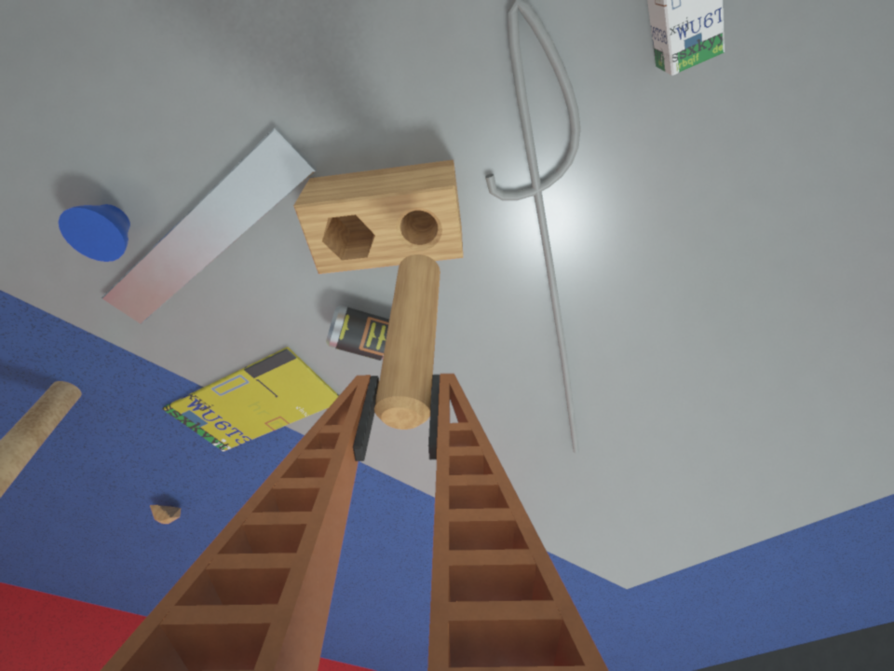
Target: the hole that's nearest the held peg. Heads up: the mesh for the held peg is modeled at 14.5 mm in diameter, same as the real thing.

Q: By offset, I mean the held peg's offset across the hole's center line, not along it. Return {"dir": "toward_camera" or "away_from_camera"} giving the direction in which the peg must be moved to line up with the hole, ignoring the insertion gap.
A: {"dir": "toward_camera"}

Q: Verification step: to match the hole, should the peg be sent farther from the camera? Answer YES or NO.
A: NO

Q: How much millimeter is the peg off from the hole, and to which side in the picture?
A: 1.6 mm to the right

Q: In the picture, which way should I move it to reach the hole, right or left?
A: left

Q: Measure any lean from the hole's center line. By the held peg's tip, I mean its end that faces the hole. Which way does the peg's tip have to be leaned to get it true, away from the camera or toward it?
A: Away

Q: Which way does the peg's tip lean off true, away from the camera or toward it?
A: Toward

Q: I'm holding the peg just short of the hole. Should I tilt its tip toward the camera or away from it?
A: Away from the camera.
